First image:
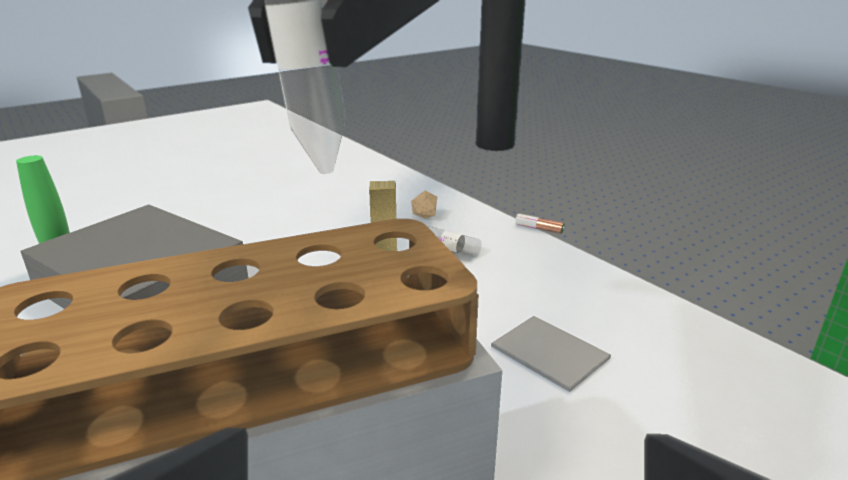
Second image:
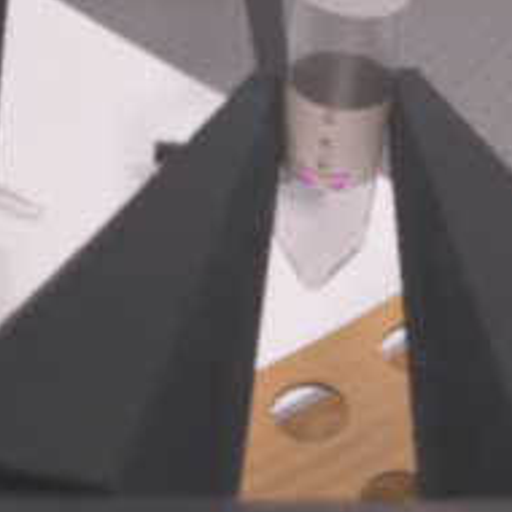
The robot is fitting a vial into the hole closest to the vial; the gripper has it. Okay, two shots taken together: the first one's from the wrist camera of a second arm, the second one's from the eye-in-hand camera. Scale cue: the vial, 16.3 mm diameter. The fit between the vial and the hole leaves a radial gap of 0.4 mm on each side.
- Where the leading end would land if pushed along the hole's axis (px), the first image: (336, 297)
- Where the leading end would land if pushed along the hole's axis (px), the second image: (312, 405)
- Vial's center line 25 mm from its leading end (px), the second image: (326, 188)

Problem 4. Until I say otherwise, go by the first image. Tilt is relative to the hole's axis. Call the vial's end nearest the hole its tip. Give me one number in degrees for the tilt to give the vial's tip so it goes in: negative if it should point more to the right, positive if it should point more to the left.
+5°

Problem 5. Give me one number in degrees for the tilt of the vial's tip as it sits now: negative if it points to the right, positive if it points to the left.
-5°
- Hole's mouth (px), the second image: (309, 411)

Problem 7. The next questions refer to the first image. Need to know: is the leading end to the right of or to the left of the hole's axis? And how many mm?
1.2 mm left
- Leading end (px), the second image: (311, 282)
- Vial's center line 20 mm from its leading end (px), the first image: (315, 105)

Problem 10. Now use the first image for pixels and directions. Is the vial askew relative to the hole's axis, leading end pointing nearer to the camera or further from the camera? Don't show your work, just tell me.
Nearer

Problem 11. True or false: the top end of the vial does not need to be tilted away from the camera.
True

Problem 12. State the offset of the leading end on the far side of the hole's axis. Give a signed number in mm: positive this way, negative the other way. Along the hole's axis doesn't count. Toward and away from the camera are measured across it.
-1.2

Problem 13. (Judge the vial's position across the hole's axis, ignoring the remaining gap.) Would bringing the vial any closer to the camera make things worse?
Yes
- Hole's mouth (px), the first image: (339, 295)
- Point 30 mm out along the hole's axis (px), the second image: (309, 334)
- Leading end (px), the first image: (326, 171)

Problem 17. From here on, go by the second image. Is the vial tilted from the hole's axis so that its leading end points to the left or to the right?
Left

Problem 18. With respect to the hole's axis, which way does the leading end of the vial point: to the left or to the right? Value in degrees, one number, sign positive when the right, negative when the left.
-6
